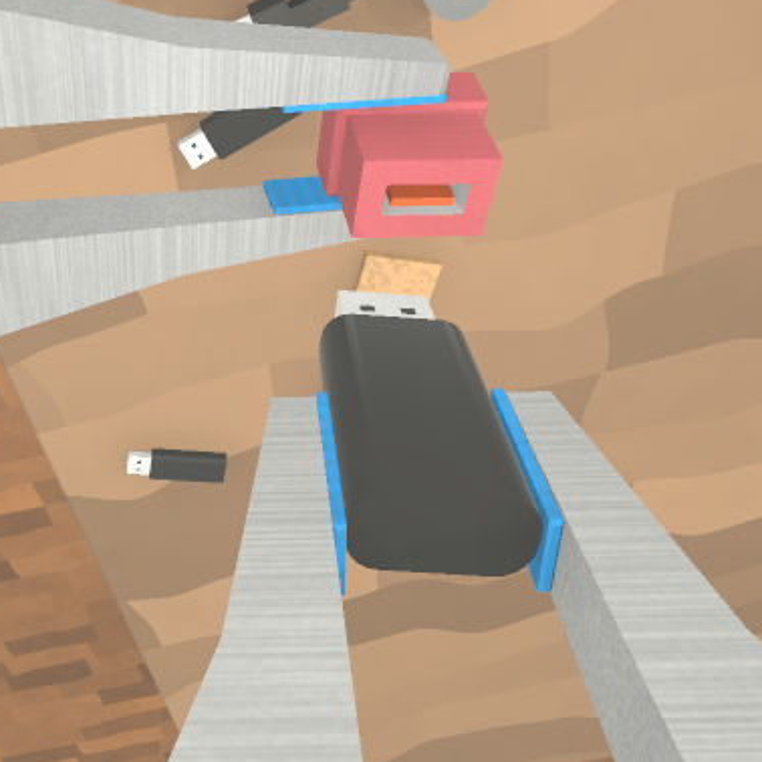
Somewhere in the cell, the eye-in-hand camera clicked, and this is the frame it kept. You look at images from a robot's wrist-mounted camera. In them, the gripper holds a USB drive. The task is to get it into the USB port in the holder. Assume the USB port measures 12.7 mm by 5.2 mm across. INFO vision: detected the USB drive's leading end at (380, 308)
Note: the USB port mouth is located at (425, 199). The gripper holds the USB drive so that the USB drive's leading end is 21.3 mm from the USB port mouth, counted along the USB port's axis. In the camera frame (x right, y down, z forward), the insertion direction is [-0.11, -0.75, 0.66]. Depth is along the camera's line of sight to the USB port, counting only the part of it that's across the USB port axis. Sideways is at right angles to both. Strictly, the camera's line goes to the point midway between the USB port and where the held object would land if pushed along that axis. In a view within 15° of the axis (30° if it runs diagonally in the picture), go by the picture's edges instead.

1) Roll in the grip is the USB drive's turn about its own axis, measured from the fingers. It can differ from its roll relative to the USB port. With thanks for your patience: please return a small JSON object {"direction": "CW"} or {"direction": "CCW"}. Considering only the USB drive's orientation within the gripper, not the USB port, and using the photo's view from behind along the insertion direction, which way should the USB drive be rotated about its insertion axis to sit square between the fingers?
{"direction": "CCW"}
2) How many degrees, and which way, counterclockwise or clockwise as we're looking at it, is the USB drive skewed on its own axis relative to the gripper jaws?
6 degrees clockwise
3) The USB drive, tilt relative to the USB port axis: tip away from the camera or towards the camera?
away
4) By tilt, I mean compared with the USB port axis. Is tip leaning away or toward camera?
away
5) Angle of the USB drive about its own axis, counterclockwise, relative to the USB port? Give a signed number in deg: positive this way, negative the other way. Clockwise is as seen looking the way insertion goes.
-2
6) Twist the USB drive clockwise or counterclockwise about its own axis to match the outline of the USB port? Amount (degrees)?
counterclockwise, 2°
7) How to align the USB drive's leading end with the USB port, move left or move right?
right
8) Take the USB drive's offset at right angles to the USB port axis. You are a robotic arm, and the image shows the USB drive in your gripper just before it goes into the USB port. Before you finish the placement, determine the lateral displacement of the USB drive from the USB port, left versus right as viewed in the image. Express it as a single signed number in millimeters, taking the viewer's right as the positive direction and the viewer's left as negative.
-11 mm
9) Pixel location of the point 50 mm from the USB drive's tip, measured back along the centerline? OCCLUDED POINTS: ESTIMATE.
(441, 526)
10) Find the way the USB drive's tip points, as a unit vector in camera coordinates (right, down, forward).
[0.00, -0.55, 0.84]
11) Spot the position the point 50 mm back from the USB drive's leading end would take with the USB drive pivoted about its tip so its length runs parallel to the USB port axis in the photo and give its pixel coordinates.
(480, 620)
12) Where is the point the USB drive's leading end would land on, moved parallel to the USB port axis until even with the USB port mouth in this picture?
(351, 217)
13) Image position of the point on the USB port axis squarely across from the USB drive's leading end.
(462, 289)
